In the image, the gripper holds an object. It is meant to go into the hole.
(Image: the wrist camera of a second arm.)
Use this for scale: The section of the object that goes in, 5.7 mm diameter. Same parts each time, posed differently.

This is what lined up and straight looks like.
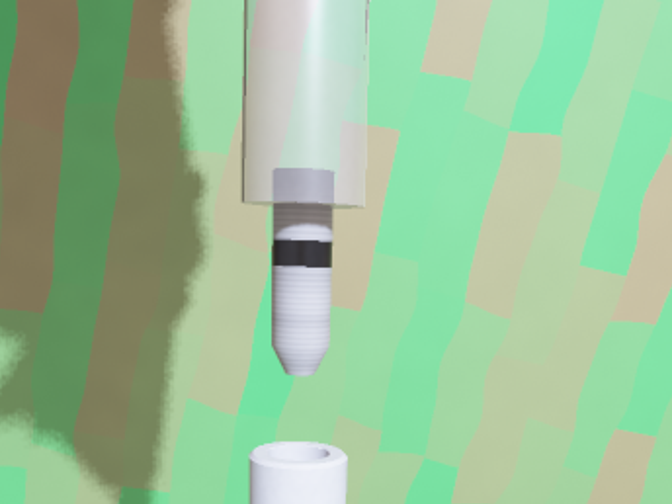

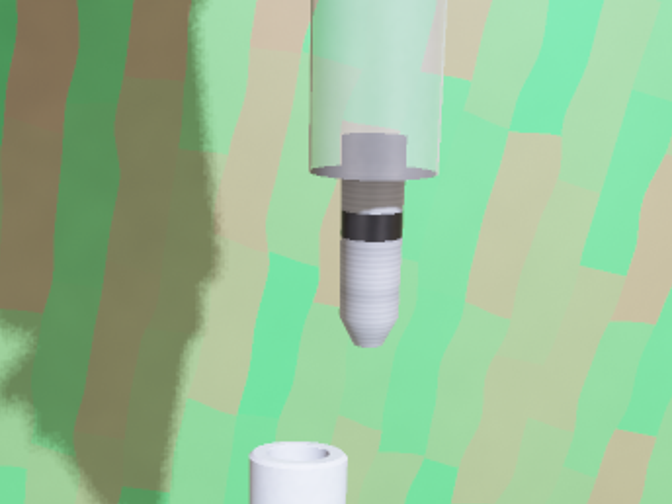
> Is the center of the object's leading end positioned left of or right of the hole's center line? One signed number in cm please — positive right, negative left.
0.66
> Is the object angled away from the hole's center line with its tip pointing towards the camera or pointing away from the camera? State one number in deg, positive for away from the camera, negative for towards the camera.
11
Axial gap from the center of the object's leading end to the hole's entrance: 1.12 cm

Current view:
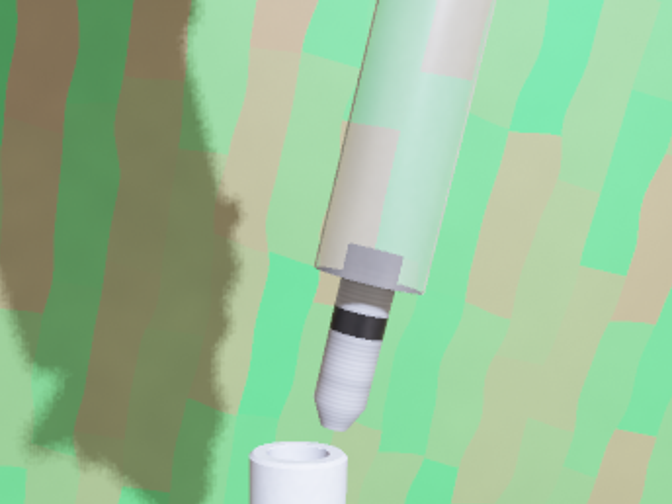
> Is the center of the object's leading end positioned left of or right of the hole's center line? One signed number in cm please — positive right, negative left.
0.36
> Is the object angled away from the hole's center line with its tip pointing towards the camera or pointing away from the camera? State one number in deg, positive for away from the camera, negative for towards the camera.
3
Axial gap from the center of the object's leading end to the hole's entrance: 0.16 cm

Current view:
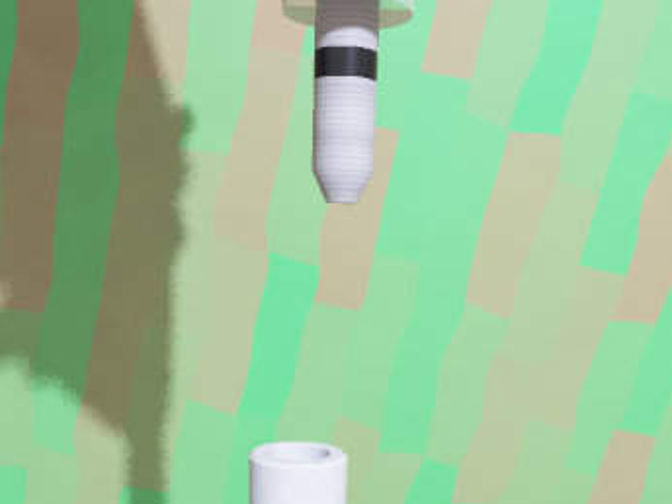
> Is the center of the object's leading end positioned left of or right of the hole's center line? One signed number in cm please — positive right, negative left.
0.36
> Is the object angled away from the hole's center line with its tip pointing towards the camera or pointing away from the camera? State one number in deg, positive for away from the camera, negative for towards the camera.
0
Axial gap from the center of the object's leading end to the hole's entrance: 2.41 cm

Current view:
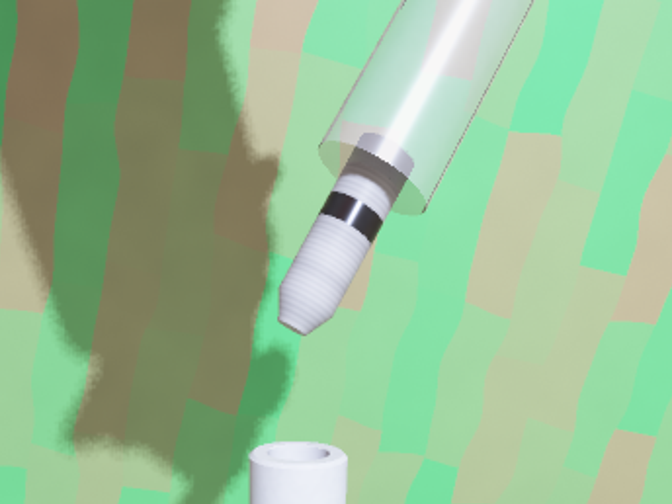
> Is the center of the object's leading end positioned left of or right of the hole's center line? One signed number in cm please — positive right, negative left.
-0.09
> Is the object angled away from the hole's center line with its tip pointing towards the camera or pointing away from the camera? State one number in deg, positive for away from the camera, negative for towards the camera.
-15
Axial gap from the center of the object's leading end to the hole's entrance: 1.27 cm

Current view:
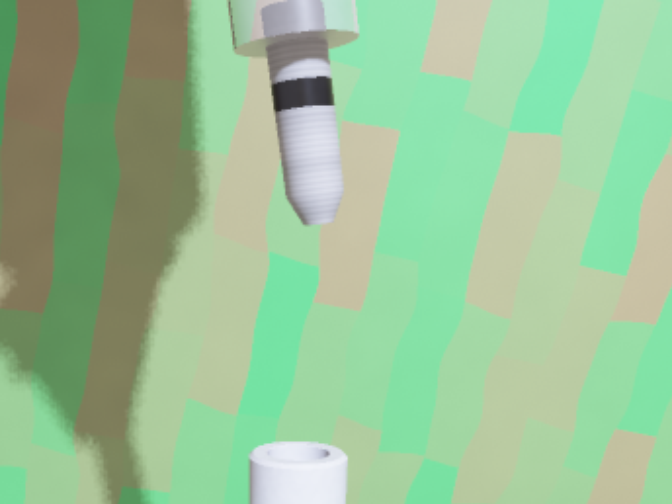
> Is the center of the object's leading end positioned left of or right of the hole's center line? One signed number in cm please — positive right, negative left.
0.15
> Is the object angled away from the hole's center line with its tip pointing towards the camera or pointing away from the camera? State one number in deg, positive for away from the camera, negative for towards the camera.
3
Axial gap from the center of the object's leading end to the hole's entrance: 2.22 cm

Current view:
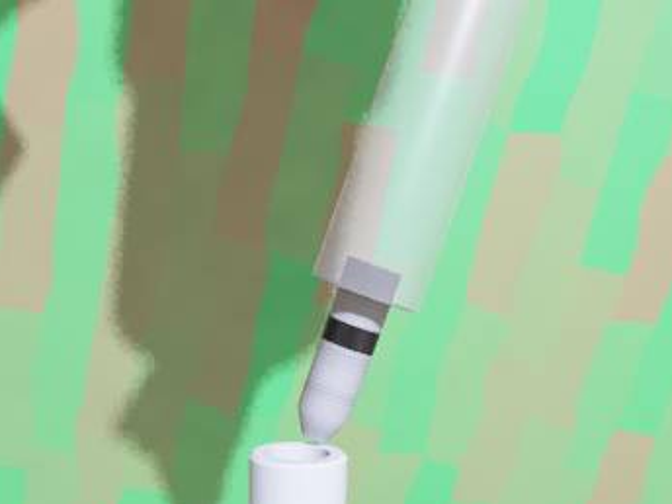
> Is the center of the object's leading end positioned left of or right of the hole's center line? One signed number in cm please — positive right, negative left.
0.17
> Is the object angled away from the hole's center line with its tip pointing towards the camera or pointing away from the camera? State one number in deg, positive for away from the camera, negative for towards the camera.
0
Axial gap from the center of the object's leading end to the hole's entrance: 0.06 cm

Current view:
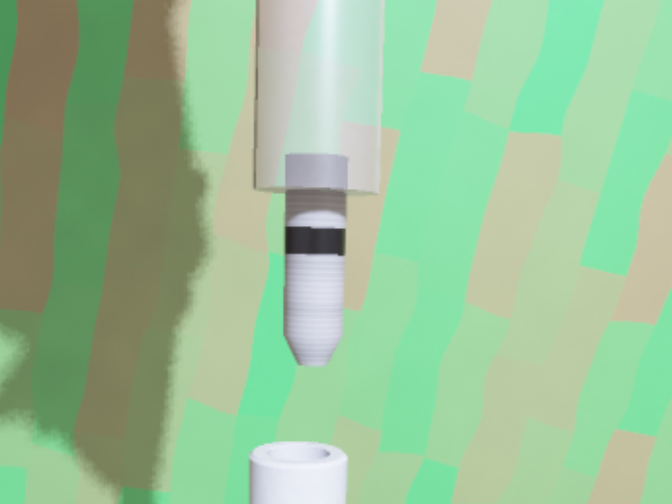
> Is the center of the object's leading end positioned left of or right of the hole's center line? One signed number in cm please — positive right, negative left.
0.12
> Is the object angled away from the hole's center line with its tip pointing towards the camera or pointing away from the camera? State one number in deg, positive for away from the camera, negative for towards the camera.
0
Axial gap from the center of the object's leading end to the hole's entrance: 0.92 cm
